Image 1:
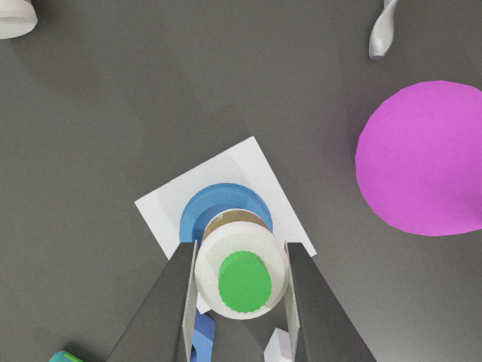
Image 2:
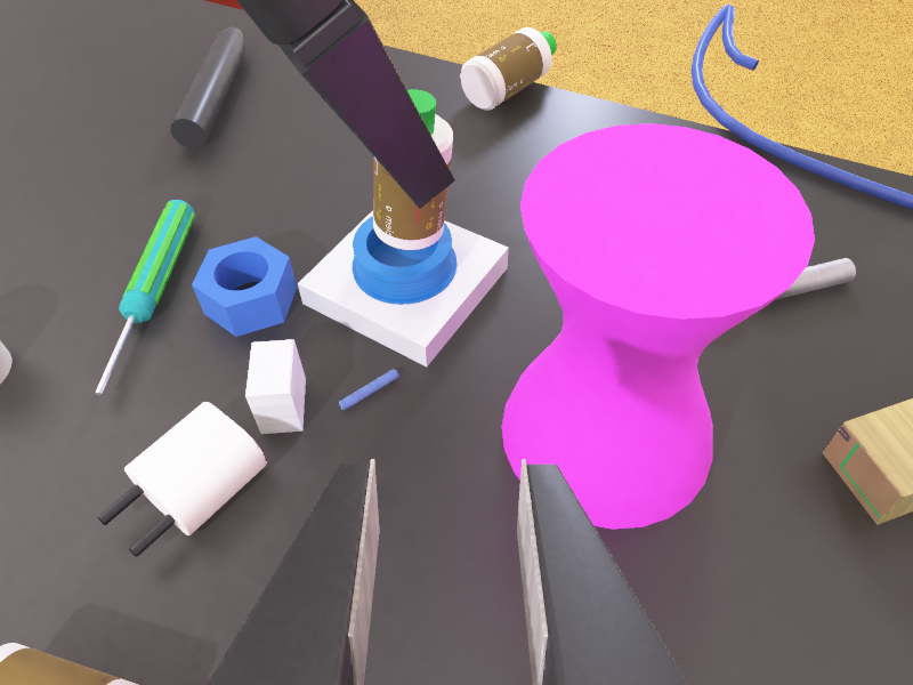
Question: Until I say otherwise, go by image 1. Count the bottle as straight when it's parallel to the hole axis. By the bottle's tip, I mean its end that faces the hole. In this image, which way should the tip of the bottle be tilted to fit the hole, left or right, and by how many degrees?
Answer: Right, 2 degrees

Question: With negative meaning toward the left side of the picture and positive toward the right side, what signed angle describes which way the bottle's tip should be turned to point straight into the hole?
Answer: +2°

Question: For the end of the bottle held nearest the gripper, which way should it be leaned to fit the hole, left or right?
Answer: left

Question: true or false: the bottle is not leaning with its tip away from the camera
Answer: false

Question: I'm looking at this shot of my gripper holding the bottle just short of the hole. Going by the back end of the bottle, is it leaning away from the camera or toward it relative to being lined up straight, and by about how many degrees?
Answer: Toward the camera, 6°

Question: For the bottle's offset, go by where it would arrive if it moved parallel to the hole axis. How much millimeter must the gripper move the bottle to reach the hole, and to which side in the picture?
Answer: 6 mm to the left

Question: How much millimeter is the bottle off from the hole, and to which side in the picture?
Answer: 6 mm to the right

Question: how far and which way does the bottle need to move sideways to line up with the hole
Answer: 6 mm left

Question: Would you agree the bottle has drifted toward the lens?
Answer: Yes

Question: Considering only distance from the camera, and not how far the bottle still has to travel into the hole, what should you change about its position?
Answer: Move it farther from the camera
